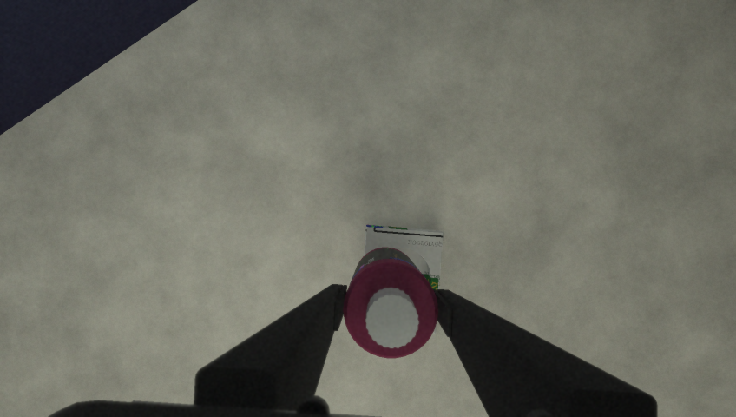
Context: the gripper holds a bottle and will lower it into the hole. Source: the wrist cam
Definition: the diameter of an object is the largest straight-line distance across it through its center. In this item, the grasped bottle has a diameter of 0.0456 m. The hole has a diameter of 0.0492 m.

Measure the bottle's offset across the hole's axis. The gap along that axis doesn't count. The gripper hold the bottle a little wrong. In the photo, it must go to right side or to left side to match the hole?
Right side
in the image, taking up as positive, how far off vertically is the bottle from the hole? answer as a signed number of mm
+5 mm
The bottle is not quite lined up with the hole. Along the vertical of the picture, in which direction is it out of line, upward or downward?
Upward
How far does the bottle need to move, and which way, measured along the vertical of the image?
5 mm toward the bottom
